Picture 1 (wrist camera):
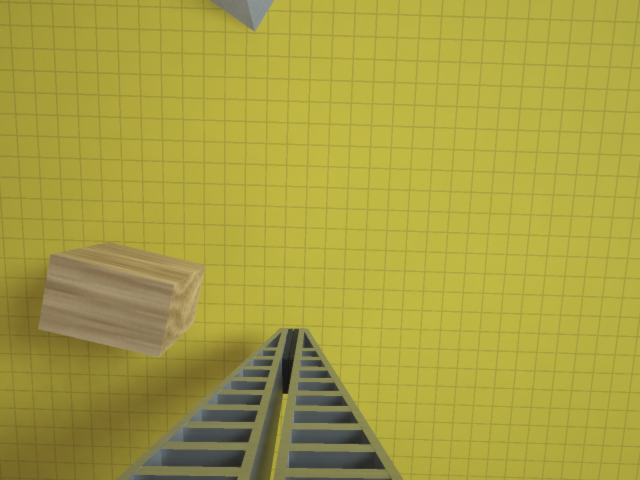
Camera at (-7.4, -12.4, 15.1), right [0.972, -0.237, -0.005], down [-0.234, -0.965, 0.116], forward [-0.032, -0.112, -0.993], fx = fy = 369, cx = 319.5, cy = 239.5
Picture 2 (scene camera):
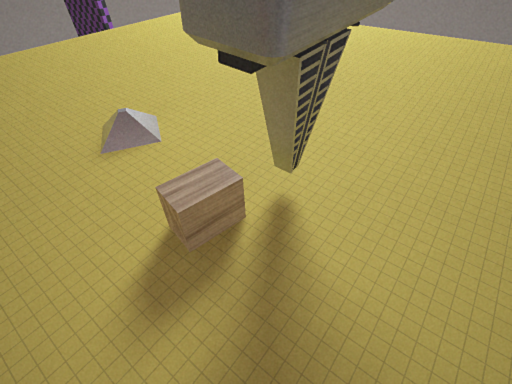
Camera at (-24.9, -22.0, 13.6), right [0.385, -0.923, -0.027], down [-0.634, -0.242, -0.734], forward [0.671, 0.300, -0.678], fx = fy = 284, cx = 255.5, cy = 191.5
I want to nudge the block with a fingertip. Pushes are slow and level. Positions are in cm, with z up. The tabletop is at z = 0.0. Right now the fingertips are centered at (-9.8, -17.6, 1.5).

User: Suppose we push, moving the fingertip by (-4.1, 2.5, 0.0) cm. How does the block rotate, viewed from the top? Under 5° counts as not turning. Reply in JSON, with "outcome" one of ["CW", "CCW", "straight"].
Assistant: {"outcome": "straight"}
